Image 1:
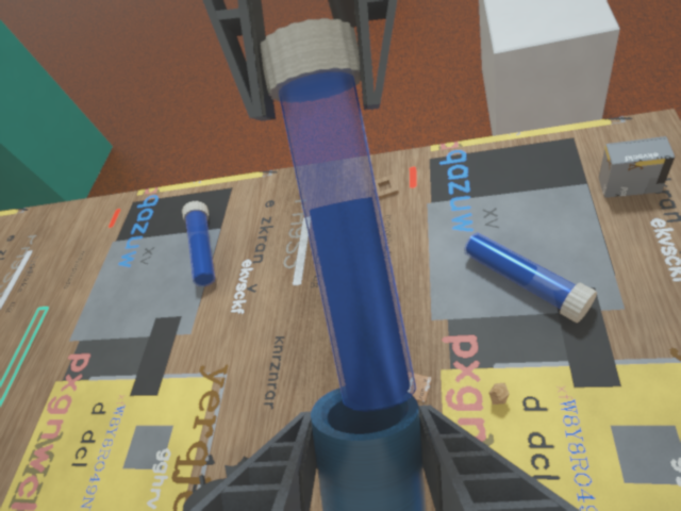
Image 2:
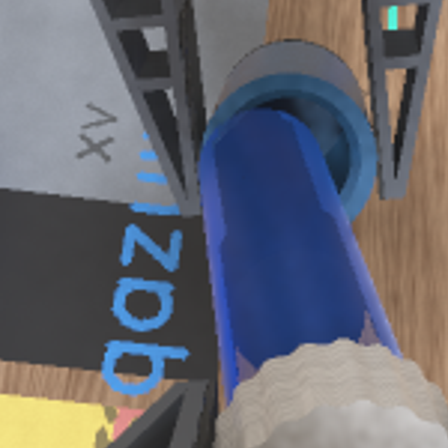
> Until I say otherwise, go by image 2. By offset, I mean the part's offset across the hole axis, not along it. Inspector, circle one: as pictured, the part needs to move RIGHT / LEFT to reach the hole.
Right

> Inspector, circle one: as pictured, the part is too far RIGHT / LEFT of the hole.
Left

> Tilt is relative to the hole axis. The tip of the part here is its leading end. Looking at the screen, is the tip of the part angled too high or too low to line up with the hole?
Too high

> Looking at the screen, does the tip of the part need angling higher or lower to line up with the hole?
Lower

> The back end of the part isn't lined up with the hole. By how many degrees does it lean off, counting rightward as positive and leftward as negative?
+6.9°

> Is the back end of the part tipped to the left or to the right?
right
